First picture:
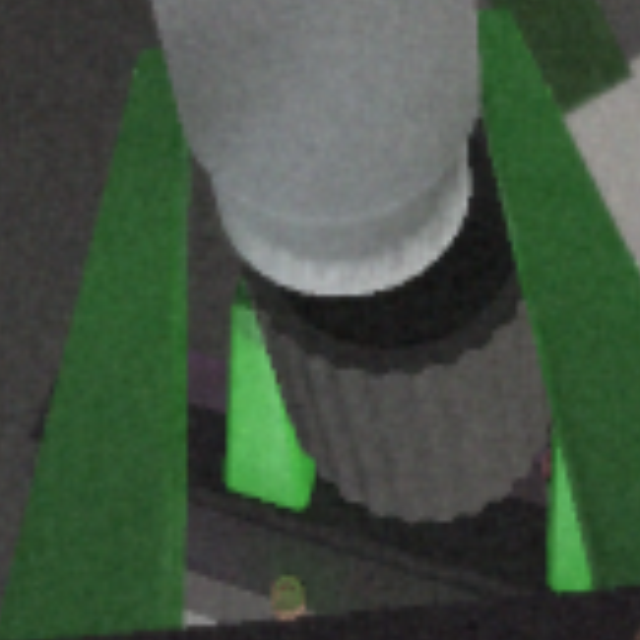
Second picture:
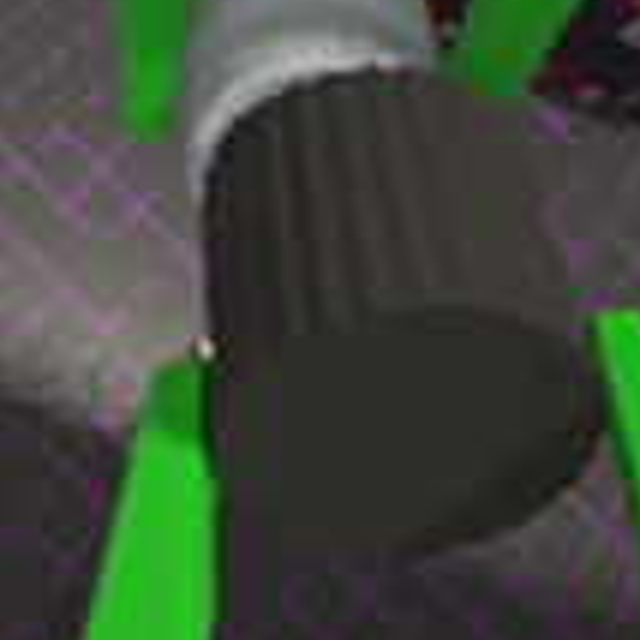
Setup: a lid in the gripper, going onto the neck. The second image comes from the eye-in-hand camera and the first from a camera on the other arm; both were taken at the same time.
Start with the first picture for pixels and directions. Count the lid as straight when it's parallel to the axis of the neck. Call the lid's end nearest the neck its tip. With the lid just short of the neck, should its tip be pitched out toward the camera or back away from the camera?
Back away from the camera
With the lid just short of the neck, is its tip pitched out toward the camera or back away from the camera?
Out toward the camera
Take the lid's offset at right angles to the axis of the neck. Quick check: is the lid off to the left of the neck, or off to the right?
It's off to the right.
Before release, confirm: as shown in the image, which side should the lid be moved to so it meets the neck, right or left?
Left
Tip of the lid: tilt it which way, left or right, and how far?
2° to the right
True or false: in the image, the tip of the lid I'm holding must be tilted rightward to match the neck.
True
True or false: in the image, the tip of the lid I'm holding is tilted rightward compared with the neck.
False
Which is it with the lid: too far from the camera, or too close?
Too close to the camera, 1.6 mm.
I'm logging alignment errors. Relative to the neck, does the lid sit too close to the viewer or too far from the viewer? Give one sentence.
It sits too close to the viewer.
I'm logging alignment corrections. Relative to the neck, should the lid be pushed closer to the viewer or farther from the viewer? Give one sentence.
It should be pushed farther from the viewer.
